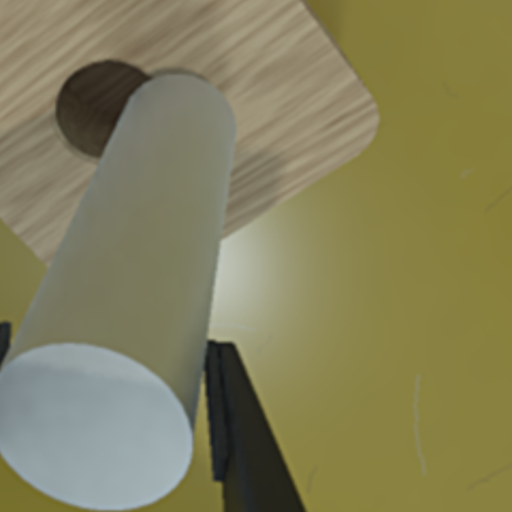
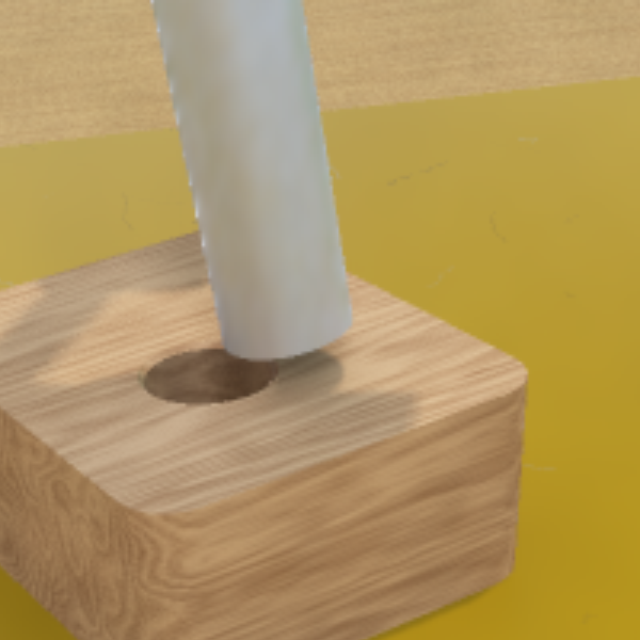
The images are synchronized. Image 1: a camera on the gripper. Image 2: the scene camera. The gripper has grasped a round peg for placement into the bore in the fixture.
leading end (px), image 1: [178, 127]
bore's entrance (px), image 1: [109, 113]
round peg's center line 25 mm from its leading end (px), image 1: [163, 177]
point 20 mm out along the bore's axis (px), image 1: [104, 150]
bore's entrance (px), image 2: [207, 371]
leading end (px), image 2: [287, 330]
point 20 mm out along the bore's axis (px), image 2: [201, 274]
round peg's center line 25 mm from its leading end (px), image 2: [264, 203]
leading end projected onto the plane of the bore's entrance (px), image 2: [288, 370]
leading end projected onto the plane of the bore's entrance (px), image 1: [177, 112]
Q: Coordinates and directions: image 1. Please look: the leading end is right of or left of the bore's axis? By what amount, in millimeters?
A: 16 mm right
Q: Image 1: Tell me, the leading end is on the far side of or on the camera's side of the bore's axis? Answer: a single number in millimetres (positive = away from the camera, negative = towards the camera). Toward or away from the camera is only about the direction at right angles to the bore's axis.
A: 0
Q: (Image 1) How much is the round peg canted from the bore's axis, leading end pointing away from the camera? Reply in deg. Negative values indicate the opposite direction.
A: 1
